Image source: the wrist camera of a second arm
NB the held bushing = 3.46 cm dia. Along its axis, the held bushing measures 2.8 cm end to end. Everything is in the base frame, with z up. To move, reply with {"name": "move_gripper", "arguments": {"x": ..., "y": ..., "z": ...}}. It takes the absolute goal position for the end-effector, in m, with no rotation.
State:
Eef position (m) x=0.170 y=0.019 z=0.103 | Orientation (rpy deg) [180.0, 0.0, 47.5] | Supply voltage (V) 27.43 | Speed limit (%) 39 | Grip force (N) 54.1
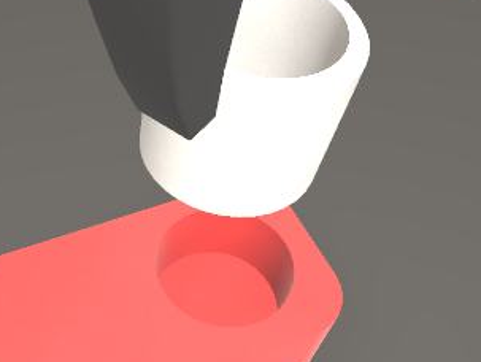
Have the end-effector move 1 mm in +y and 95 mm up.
{"name": "move_gripper", "arguments": {"x": 0.170, "y": 0.020, "z": 0.198}}
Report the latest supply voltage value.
27.43 V
